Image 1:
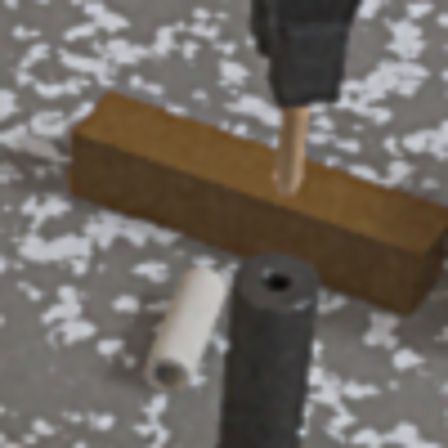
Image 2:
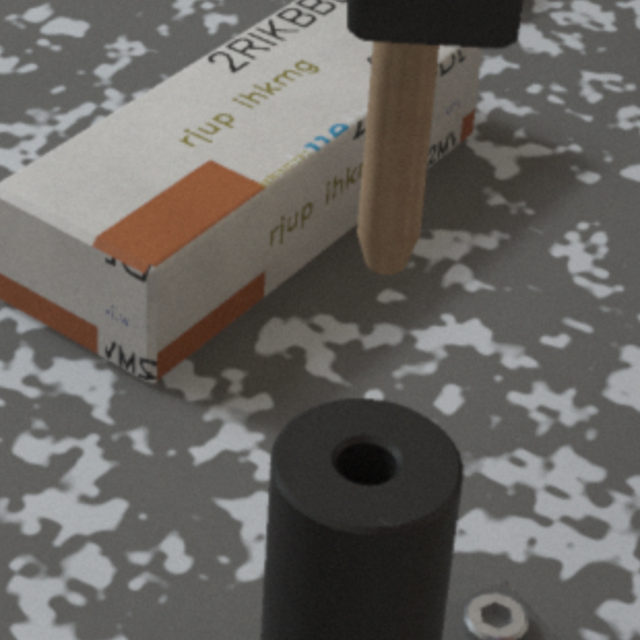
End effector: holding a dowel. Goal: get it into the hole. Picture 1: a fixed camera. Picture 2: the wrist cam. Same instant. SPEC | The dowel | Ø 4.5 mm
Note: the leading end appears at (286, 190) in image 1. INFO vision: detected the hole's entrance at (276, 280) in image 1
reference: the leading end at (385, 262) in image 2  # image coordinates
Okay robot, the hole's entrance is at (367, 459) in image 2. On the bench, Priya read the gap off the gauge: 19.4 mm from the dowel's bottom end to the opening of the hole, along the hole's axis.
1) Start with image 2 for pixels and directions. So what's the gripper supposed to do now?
It's lined up and straight, so guide it straight in.

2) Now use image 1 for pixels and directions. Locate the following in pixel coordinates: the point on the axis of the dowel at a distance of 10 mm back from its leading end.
(291, 141)

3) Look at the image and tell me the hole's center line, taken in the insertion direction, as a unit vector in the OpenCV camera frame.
[0.00, 0.70, 0.72]

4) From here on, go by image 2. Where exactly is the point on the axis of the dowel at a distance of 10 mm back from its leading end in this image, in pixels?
(396, 148)

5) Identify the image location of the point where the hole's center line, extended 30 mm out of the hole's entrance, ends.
(397, 141)

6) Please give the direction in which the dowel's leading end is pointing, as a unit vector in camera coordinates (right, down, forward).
[-0.05, 0.85, 0.53]

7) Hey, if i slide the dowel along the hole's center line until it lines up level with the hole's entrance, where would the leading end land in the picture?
(367, 459)

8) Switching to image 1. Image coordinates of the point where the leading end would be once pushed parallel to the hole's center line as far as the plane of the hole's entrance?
(276, 280)
